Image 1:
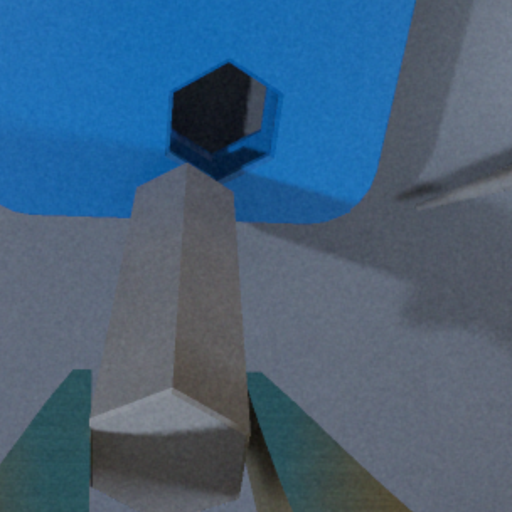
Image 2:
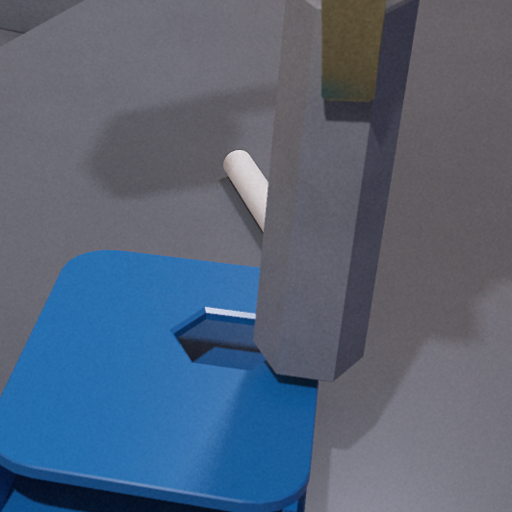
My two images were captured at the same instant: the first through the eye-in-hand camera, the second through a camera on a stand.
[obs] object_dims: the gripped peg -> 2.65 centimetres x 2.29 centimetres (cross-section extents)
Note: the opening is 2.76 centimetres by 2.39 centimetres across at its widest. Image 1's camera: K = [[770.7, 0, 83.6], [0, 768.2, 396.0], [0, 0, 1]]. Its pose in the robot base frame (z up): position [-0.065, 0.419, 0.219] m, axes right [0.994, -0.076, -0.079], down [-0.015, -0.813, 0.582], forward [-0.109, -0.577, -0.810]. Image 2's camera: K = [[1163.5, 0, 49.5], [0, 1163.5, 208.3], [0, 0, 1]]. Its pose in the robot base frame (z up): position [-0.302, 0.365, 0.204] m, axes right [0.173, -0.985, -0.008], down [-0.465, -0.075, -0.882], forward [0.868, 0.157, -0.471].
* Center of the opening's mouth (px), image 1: (222, 125)
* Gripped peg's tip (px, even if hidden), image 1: (182, 214)
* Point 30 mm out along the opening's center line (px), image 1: (232, 169)
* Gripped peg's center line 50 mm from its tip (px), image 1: (175, 317)
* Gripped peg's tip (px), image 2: (307, 350)
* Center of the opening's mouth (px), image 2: (227, 337)
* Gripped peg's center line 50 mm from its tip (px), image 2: (329, 171)
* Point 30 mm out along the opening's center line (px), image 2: (234, 235)
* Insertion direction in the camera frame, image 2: [0.01, 0.88, 0.47]
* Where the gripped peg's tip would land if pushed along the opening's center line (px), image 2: (305, 366)
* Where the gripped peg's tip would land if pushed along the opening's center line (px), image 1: (182, 207)

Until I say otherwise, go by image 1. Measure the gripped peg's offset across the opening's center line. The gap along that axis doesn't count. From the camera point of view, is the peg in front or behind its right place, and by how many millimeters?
Behind, 18.1 mm

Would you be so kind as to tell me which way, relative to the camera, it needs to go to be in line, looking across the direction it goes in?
Toward the camera

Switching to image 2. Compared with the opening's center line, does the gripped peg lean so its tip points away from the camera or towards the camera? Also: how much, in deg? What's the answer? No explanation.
Away, 3°

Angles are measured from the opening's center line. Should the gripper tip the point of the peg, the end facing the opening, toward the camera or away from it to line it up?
Toward the camera
